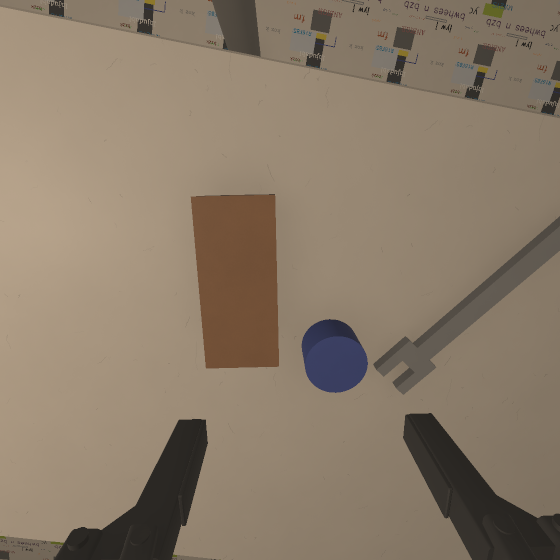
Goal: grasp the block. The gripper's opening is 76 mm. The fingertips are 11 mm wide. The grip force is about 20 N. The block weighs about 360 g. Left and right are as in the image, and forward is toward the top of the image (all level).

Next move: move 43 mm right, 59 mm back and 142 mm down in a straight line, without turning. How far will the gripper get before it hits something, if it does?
All the way
